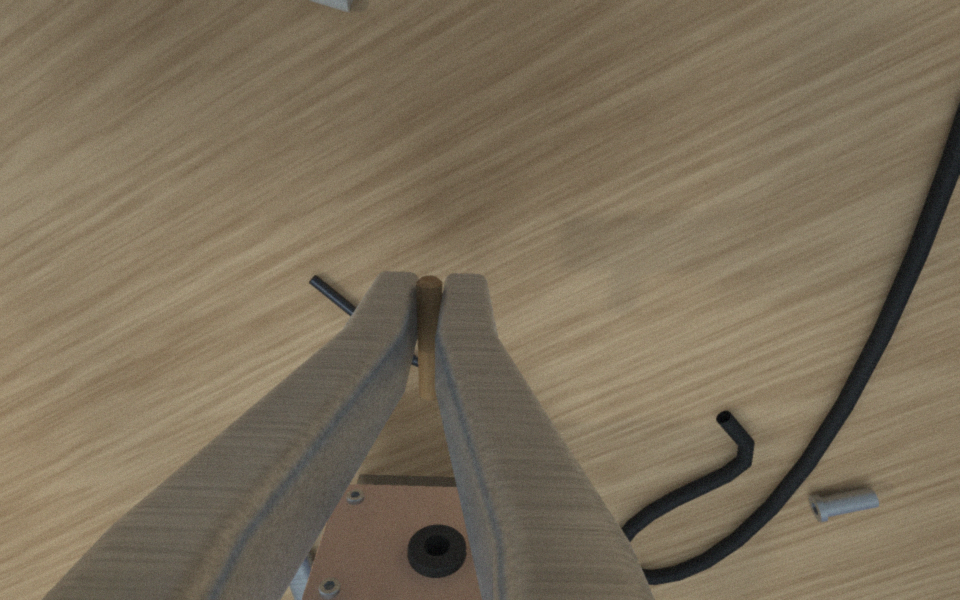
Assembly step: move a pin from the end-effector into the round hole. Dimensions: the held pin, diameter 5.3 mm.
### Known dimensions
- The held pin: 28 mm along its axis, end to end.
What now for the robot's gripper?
Move the pin 1 mm right and 10 mm towards the camera. Then slide it straight in.
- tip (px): (431, 396)
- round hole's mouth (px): (437, 545)
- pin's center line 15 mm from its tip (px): (430, 336)
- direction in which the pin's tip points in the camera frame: [-0.02, 0.91, 0.42]
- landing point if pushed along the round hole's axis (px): (432, 512)
